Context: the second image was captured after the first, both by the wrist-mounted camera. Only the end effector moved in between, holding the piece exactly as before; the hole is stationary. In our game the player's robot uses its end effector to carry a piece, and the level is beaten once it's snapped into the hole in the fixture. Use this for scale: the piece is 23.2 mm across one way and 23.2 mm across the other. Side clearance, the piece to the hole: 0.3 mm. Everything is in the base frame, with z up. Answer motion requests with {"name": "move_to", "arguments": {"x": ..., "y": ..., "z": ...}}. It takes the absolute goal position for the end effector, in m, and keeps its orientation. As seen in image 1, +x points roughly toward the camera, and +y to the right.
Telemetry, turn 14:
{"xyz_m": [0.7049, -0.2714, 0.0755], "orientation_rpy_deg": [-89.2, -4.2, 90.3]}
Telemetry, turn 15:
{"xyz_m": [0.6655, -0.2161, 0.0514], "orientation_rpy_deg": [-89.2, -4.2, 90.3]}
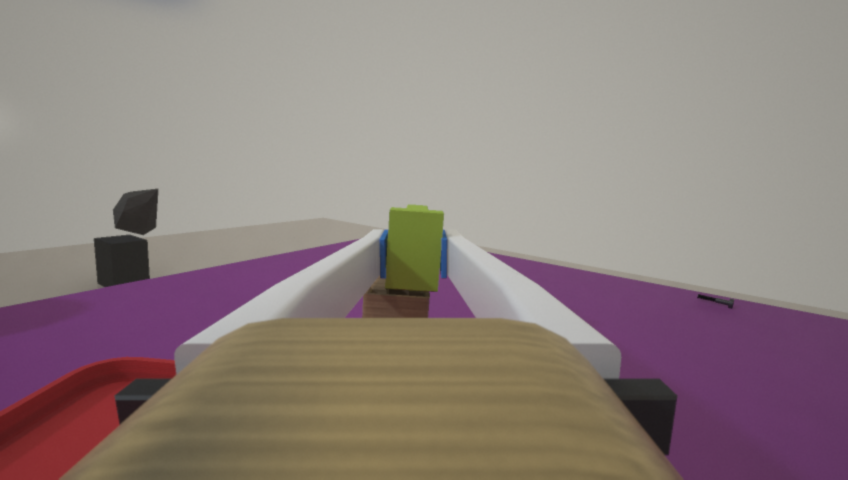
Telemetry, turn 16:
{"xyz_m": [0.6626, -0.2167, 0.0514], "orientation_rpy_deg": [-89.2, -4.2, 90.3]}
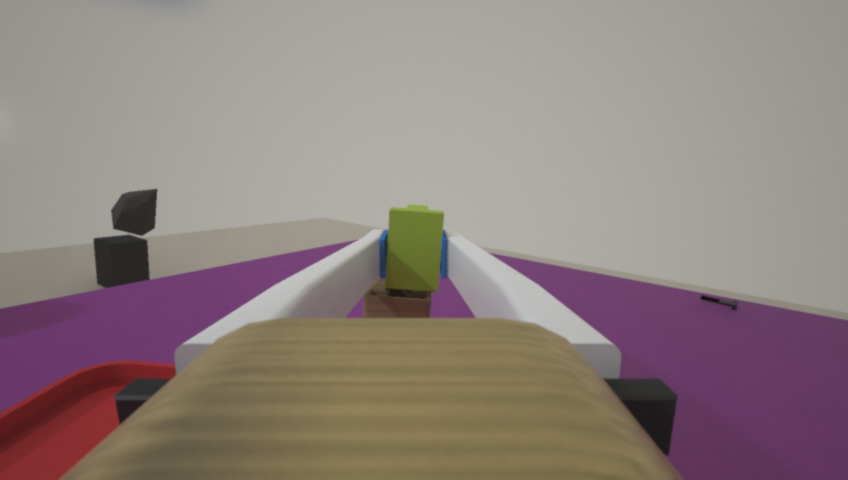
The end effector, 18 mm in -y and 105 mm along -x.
{"name": "move_to", "arguments": {"x": 0.5576, "y": -0.2347, "z": 0.0514}}

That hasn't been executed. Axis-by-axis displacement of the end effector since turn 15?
[-0.0029, -0.0006, 0.0000]
